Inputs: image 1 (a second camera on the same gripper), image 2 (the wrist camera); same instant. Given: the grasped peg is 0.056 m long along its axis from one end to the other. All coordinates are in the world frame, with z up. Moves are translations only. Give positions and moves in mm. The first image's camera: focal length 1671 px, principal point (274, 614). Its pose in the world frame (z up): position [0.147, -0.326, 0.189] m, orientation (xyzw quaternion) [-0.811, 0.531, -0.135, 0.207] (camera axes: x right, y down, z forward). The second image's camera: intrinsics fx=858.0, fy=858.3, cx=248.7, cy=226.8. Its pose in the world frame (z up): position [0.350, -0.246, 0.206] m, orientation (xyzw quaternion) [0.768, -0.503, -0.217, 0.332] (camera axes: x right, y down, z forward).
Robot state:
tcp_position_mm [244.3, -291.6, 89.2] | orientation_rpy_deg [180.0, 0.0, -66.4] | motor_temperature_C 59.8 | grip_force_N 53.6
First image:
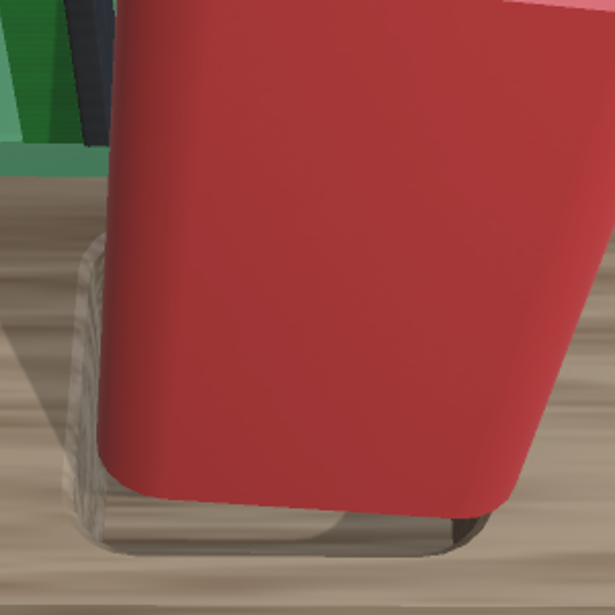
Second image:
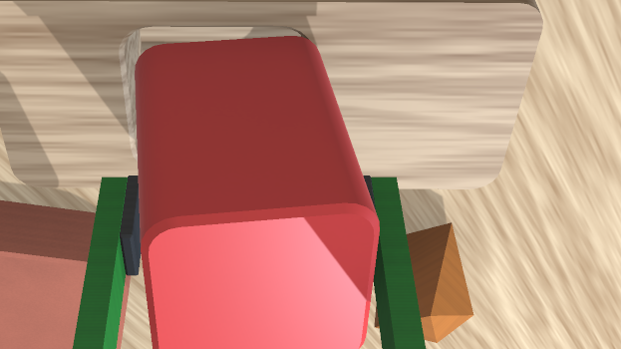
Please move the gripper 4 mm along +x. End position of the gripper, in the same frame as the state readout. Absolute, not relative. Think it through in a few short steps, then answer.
Now at [244.3, -291.6, 89.2]
Move by [4.0, 0.0, 0.0]
x: 244.3 + 4.0 = 248.3
y: -291.6 + 0.0 = -291.6
z: 89.2 + 0.0 = 89.2
=> [248.3, -291.6, 89.2]

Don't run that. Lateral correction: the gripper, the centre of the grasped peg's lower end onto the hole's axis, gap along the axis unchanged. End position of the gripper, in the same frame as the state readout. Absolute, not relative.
[243.5, -289.2, 89.2]
